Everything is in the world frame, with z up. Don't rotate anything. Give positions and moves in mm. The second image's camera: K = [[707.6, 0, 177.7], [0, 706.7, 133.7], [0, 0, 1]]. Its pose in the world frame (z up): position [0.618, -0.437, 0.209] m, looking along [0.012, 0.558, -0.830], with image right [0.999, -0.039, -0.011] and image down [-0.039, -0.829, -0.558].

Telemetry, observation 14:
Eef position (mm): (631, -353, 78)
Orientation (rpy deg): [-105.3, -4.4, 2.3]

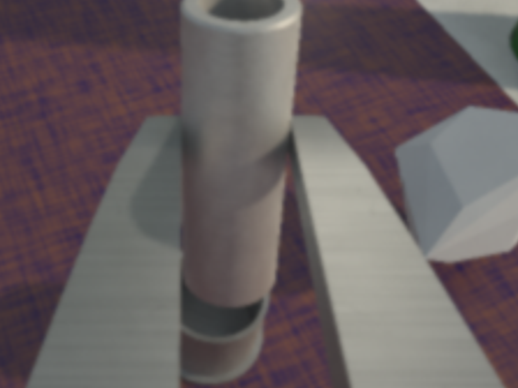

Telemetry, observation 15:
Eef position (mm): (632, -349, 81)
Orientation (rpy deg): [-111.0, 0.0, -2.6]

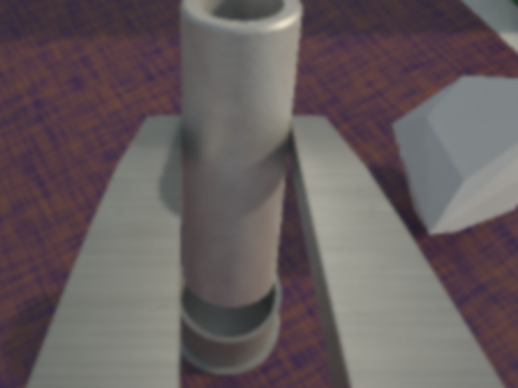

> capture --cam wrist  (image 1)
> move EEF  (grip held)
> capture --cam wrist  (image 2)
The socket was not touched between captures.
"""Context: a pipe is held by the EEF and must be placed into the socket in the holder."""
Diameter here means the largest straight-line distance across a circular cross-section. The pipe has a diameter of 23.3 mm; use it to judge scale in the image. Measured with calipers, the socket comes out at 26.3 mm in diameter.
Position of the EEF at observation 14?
(631, -353, 78)

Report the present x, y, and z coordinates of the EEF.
(632, -349, 81)

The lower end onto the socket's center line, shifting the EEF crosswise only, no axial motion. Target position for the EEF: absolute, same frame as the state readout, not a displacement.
(633, -347, 81)
